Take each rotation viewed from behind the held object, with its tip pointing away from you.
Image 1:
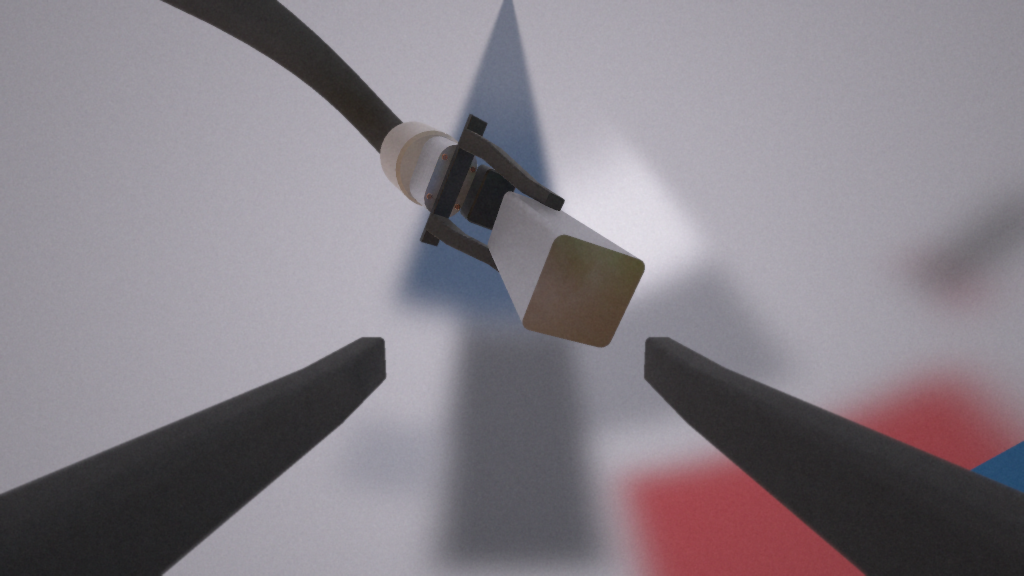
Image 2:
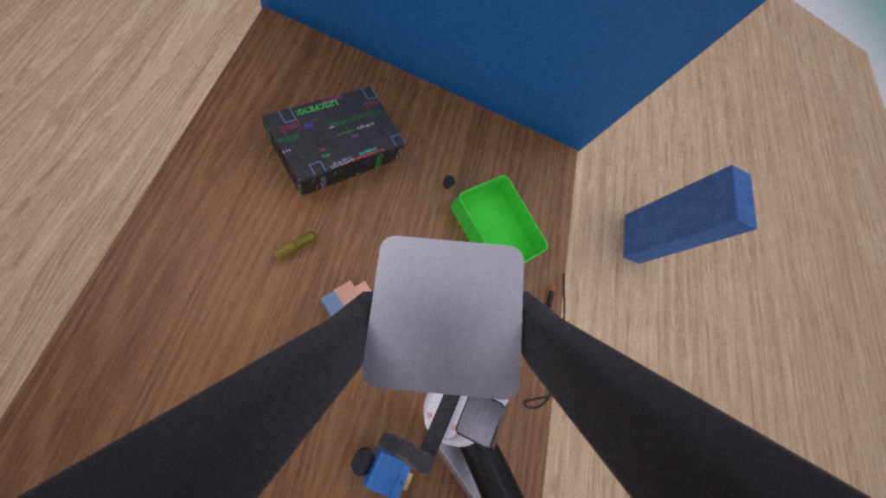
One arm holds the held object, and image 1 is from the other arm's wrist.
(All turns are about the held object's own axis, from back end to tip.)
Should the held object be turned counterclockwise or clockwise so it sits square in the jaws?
Counterclockwise
